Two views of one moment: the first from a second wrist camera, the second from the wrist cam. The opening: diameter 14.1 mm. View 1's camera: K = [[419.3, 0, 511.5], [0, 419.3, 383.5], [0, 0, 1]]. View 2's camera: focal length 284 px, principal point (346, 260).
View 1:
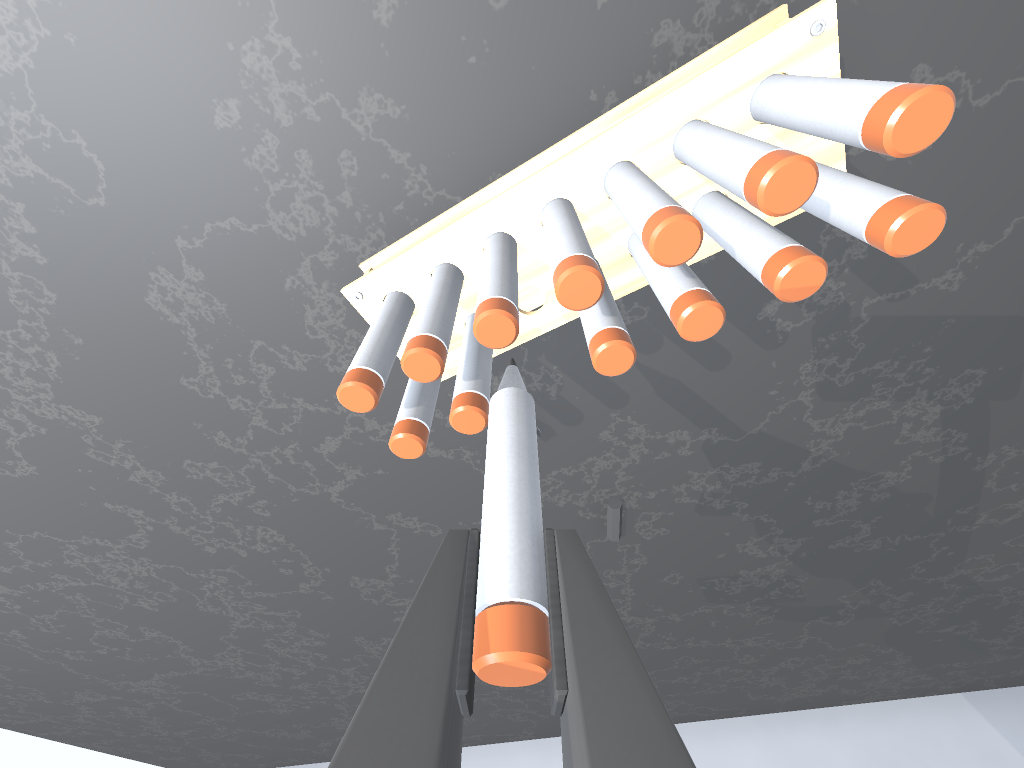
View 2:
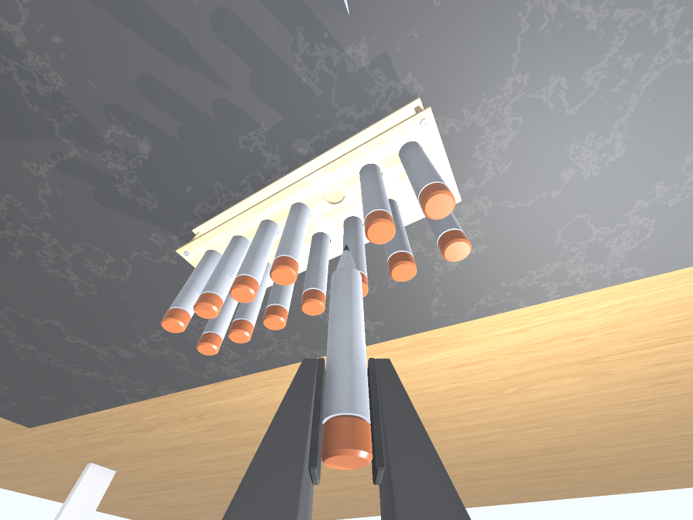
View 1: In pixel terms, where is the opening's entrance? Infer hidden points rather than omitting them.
(530, 300)
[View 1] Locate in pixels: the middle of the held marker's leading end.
(512, 359)
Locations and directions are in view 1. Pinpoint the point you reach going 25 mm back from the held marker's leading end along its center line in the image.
(512, 408)
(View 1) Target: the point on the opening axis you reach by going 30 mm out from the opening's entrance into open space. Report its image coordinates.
(533, 337)
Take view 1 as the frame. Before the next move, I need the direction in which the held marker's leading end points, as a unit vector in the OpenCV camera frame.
[0.00, -0.61, 0.79]
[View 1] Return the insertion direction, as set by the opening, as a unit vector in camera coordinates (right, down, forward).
[0.00, -0.62, 0.79]
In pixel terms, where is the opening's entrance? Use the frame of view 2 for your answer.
(333, 194)
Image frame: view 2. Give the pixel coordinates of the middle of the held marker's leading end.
(346, 246)
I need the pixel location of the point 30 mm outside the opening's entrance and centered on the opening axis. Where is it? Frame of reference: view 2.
(331, 218)
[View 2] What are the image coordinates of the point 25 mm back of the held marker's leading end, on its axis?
(346, 280)
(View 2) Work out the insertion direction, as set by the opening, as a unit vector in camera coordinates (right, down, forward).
[0.00, -0.62, 0.78]
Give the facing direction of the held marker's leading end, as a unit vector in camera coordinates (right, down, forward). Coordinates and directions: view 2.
[0.00, -0.63, 0.78]
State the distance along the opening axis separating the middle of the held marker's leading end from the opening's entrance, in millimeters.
50.3
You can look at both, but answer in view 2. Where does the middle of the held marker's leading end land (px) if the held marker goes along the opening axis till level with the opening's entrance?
(346, 199)
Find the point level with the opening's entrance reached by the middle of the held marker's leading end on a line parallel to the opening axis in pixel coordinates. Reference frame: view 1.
(512, 292)
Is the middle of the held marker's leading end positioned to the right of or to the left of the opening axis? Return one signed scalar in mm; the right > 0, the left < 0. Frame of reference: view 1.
-7.8
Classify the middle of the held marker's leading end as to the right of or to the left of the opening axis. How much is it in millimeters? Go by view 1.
7.8 mm left
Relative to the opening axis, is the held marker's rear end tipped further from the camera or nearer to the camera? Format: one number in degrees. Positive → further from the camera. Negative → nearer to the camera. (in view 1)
-0.6
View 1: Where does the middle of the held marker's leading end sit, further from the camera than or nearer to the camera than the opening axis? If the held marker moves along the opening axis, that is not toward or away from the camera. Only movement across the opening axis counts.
nearer
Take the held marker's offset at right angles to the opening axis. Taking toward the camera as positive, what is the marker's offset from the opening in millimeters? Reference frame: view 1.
4.1 mm
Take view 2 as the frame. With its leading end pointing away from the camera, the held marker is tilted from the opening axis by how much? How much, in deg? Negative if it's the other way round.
-0.6
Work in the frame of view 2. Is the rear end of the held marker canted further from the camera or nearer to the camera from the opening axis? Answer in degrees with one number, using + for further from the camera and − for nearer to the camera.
0.6
